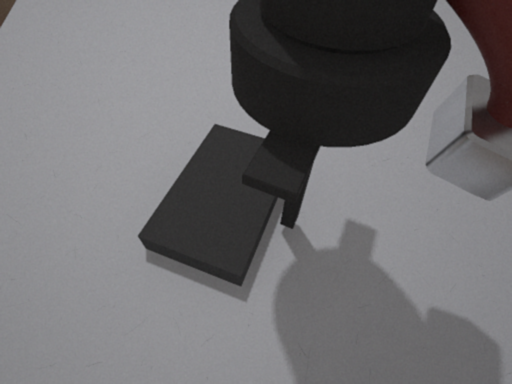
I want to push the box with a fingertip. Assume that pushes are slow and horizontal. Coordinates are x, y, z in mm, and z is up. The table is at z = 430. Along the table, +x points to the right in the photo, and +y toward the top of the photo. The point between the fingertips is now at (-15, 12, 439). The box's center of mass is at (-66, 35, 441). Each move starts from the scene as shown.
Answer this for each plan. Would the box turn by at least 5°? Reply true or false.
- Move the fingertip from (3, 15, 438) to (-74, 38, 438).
false
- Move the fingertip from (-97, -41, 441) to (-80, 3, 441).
false
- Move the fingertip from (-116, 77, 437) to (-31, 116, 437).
true
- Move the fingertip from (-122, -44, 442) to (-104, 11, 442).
true
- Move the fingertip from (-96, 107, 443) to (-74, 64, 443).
true
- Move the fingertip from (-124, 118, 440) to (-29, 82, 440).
true
